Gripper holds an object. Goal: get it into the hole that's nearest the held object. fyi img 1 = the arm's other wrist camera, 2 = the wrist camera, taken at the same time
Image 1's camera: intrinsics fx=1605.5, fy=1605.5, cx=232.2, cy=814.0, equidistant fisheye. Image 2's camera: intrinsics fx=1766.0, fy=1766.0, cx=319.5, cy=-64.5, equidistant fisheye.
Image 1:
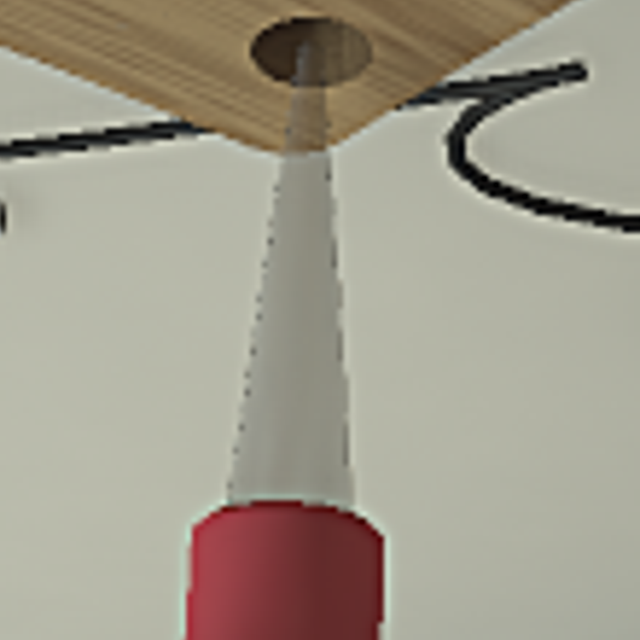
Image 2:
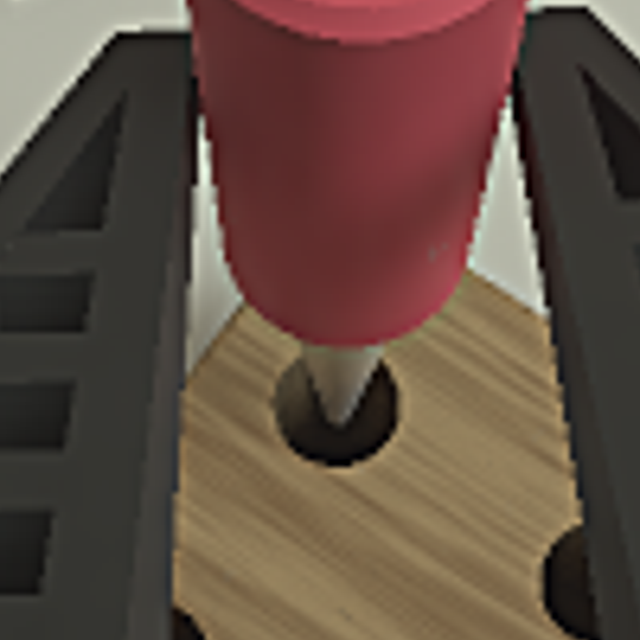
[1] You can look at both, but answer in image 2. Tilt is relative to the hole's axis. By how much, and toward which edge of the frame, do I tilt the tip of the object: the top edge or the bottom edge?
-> 2° toward the top edge
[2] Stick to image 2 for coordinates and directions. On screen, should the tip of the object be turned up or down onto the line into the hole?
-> up
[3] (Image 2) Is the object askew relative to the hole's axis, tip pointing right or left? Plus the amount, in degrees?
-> Left, 1 deg
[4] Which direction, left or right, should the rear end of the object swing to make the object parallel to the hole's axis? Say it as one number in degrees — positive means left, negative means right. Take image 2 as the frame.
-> +1
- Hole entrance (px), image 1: (311, 53)
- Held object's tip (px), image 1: (311, 50)
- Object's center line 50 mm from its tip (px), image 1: (288, 535)
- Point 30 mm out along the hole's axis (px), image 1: (308, 320)
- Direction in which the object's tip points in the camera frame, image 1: [0.06, -0.99, 0.13]
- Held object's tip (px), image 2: (338, 412)
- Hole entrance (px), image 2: (336, 404)
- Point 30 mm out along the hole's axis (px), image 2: (330, 324)
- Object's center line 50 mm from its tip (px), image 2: (346, 230)
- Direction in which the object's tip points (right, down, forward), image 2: [0.00, 0.49, 0.87]
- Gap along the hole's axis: 0.2 mm
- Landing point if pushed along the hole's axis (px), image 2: (338, 413)
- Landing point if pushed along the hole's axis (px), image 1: (311, 48)
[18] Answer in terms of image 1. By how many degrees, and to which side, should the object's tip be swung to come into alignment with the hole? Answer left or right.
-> 2 degrees, left
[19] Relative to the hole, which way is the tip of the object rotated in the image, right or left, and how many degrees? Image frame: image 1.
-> Right, 2 degrees
